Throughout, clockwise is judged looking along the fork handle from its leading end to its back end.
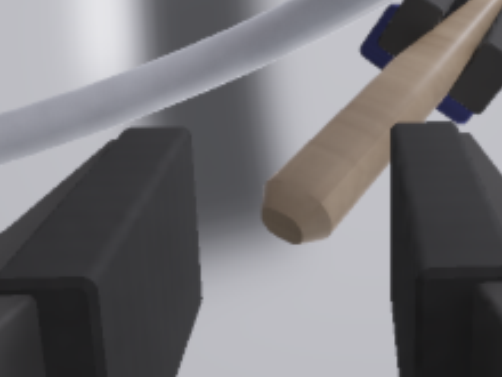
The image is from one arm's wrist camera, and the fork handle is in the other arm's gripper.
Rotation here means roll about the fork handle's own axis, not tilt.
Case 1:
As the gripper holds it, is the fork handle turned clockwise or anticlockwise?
Anticlockwise
